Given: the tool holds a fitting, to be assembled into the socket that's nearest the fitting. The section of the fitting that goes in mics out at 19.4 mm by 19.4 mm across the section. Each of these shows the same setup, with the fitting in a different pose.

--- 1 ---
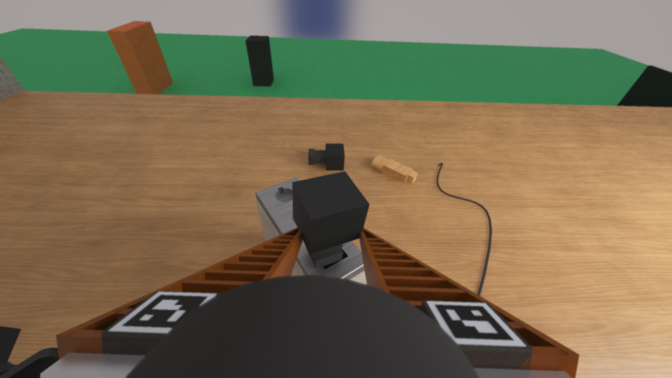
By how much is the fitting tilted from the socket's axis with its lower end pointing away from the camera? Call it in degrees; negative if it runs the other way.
0

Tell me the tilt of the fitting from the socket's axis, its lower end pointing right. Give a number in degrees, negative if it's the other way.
-4

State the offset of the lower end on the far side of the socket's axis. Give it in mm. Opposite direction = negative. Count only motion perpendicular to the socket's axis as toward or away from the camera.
-2.8

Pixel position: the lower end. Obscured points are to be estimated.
(323, 253)

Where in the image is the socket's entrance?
(329, 252)

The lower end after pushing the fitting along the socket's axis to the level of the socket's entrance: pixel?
(323, 255)

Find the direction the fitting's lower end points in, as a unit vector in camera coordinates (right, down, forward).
[-0.10, 0.75, 0.66]

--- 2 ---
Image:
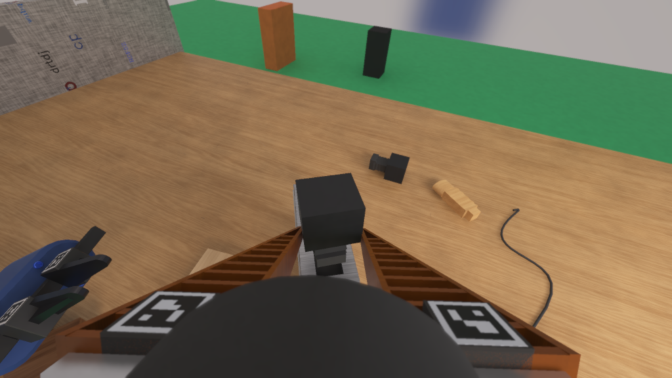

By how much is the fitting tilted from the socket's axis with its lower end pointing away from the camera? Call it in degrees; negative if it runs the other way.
-2

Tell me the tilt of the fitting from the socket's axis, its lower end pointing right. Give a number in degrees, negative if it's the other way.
2

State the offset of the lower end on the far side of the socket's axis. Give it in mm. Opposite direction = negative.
-0.1

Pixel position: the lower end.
(328, 253)

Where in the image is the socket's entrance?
(328, 263)

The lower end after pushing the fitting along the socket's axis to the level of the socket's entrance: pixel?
(328, 263)

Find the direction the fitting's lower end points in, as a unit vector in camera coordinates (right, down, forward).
[-0.02, 0.74, 0.67]

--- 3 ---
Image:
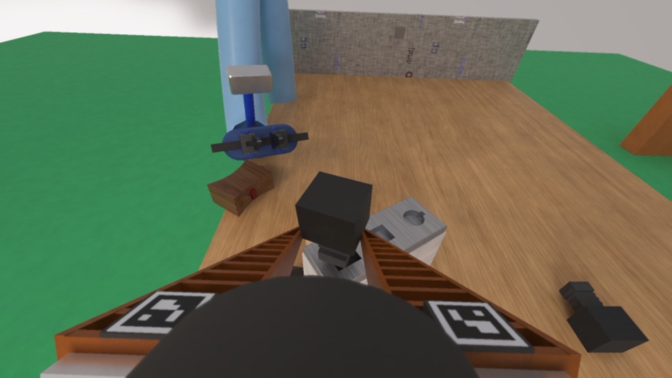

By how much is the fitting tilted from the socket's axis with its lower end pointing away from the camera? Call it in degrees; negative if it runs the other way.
2

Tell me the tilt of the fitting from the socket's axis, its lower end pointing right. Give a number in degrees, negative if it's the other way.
3

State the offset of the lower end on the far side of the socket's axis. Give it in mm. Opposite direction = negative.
-2.7

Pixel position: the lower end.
(337, 253)

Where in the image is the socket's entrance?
(342, 254)

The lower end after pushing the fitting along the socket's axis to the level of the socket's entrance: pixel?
(337, 257)

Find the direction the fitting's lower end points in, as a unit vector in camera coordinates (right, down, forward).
[0.02, 0.73, 0.69]

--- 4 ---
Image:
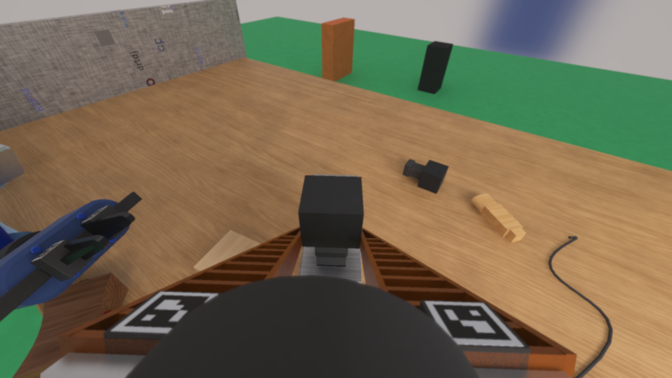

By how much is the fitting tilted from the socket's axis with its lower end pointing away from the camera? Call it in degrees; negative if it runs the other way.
0

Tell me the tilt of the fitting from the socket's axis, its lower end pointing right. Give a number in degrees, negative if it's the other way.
0

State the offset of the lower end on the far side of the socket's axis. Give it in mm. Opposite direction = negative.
0.0

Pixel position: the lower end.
(331, 253)

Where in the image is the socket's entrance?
(331, 253)

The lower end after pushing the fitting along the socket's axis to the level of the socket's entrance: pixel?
(331, 253)

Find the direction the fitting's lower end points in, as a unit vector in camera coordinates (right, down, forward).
[-0.02, 0.74, 0.67]

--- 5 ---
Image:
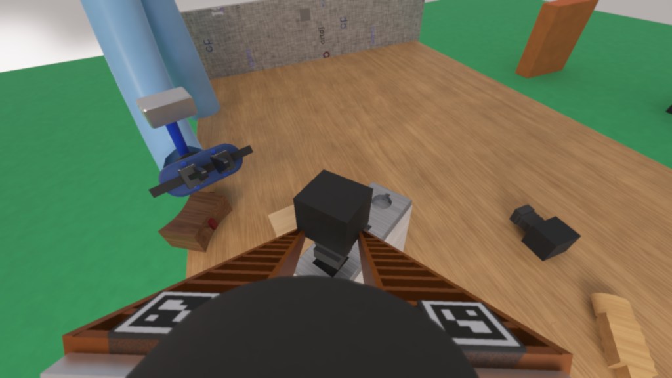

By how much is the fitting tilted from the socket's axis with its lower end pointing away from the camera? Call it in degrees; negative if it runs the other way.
-2

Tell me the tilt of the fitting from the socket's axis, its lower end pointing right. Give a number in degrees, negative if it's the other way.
-5

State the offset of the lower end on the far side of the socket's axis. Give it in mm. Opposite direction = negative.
-2.1

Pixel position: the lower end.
(333, 253)

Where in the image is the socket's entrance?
(330, 260)

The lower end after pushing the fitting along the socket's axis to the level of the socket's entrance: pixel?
(334, 262)

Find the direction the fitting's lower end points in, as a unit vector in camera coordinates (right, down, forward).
[-0.02, 0.74, 0.67]

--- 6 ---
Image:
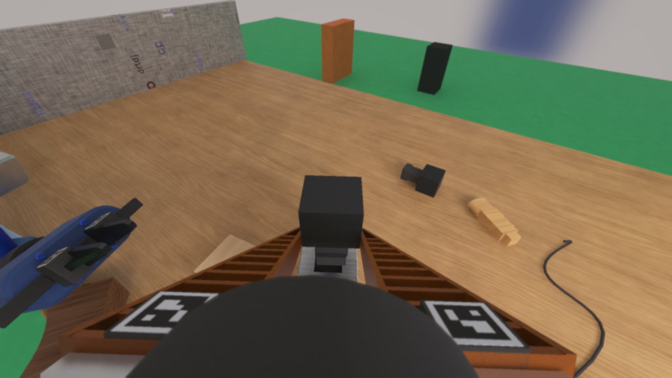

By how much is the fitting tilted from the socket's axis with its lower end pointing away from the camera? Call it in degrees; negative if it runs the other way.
0

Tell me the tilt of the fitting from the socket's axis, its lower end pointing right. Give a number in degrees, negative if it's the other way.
0

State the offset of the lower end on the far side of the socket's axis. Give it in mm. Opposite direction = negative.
0.3

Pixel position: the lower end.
(331, 253)

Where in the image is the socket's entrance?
(328, 260)

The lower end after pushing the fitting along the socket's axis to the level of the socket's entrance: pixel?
(331, 259)

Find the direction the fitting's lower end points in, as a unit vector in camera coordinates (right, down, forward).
[-0.02, 0.74, 0.67]

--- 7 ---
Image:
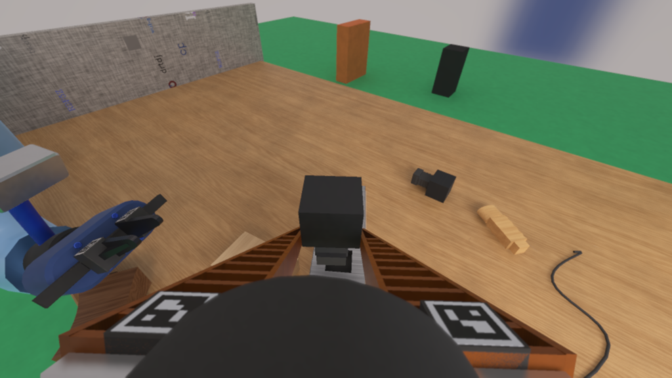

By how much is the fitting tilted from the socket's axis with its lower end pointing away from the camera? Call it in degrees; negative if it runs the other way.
0

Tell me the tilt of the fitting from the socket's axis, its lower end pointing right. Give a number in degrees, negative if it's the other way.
0

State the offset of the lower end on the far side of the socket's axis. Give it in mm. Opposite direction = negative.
-6.0

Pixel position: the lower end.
(331, 253)

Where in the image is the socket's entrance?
(339, 260)

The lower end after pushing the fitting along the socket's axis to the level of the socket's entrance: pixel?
(331, 267)

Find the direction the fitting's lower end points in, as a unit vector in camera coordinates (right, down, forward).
[-0.02, 0.74, 0.67]
